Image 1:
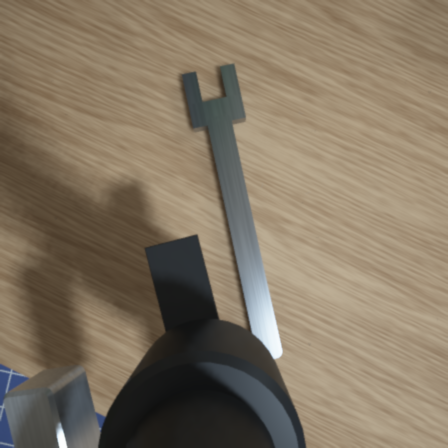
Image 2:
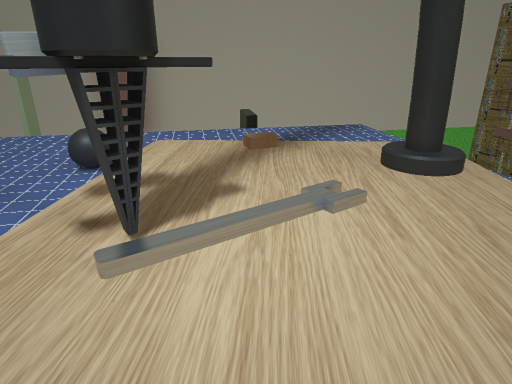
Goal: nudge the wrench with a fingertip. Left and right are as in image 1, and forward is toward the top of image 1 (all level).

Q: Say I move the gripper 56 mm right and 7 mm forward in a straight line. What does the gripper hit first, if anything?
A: The wrench
